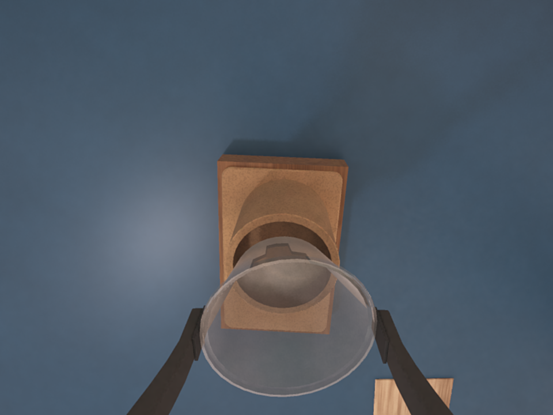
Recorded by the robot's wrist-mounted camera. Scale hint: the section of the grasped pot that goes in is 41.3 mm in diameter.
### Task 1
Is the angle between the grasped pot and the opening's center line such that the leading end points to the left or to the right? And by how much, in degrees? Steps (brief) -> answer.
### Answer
Leading end at (281, 278)
30 mm back along its center line: (288, 328)
If it were straight, that would be at (280, 324)
The difference has a component of 8.8 px to the right
At about 2.81 px/mm, that's 8.8 / 2.81 = 3.1 mm
Its back end leans asin(3.1 / 30) = 6° that way, so its leading end points to the left
Answer: 6° left

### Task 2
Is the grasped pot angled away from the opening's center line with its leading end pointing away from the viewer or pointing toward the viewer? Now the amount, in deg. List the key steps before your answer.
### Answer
Leading end at (281, 278)
30 mm back along its center line: (288, 328)
If it were straight, that would be at (280, 324)
The difference has a component of 3.3 px away from the viewer
At about 2.28 px/mm, that's 3.3 / 2.28 = 1.4 mm
Its back end leans asin(1.4 / 30) = 3° that way, so its leading end points toward the viewer
Answer: 3° toward

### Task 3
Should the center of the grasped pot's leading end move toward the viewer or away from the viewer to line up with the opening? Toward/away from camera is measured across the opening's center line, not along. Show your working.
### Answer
Leading end at (281, 278), opening at (282, 266)
Gap along the axis ≈ 4.9 mm
Pushed straight in, it lands at (281, 272)
Its miss has a component of 5.3 px away from the viewer
Scale that way ≈ 1.95 px/mm
Offset = 5.3 / 1.95 = 2.7 mm
Answer: Toward

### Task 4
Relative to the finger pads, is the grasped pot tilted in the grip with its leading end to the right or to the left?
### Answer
Left
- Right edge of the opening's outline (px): (331, 268)
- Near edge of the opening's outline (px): (283, 221)
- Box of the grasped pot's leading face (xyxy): [234, 236, 328, 315]
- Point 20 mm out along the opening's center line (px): (281, 293)
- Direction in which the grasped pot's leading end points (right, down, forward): [-0.07, -0.40, 0.91]
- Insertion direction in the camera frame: [0.04, -0.36, 0.93]
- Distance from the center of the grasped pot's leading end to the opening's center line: 2.7 mm
